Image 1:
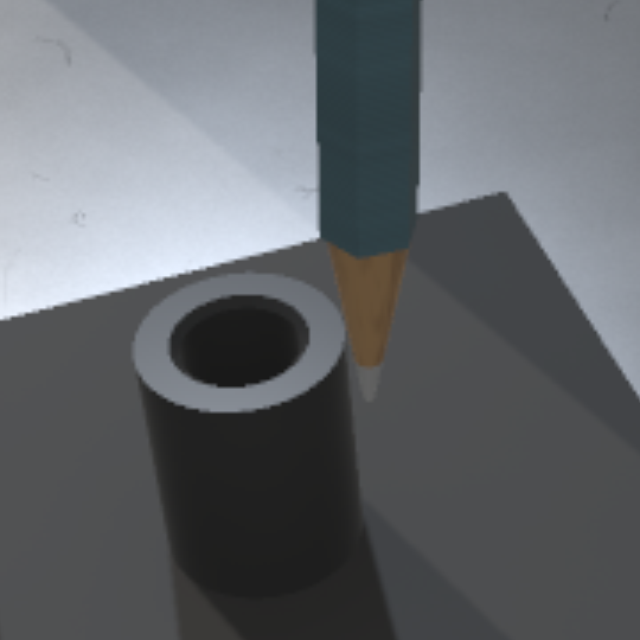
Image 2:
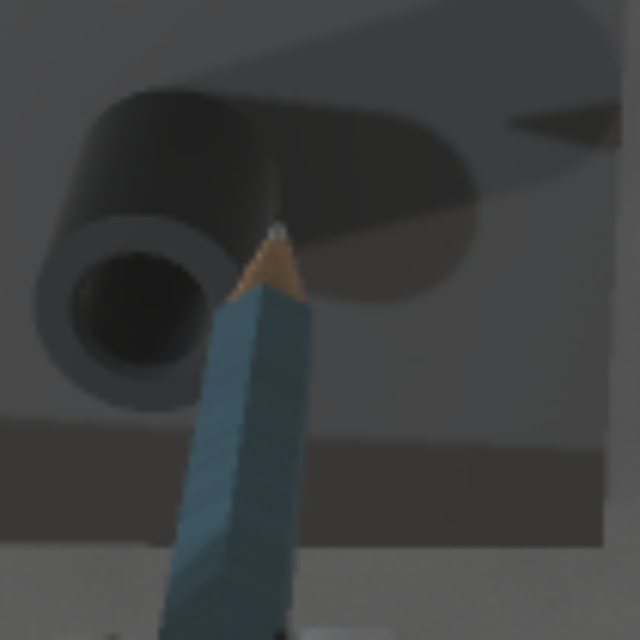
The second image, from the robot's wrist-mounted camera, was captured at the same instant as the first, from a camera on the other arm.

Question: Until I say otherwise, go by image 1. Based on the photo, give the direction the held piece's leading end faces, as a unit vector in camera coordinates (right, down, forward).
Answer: [-0.03, 0.75, 0.66]
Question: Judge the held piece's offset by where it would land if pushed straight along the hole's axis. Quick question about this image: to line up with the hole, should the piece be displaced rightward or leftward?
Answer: It should be displaced leftward.
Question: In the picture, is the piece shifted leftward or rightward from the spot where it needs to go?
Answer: It's shifted rightward.
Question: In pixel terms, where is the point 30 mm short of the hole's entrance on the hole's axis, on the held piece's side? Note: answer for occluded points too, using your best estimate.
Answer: (206, 110)
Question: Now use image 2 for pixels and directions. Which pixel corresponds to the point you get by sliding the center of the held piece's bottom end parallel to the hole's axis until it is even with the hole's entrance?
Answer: (279, 226)
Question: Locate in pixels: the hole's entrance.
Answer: (144, 316)
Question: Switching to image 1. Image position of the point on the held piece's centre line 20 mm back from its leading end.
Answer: (369, 248)
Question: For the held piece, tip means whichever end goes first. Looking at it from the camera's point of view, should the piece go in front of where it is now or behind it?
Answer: behind
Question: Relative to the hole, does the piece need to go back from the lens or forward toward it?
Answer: Back from the lens, 11.9 mm.
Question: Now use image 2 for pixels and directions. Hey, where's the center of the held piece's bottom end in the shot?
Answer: (279, 227)
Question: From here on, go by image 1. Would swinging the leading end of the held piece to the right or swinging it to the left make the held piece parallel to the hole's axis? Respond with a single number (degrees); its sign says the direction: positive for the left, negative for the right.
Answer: -4
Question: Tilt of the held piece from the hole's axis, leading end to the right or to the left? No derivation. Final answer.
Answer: Left
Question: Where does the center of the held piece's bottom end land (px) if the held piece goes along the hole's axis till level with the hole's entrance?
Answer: (369, 399)
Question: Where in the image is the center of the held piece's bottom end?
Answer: (369, 398)
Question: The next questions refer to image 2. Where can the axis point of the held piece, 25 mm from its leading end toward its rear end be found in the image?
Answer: (263, 345)
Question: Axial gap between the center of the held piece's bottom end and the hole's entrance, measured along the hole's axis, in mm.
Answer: 0.2 mm
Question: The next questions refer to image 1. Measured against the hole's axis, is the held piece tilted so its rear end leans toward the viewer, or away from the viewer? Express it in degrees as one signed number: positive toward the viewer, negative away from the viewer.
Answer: 1
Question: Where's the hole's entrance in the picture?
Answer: (239, 339)
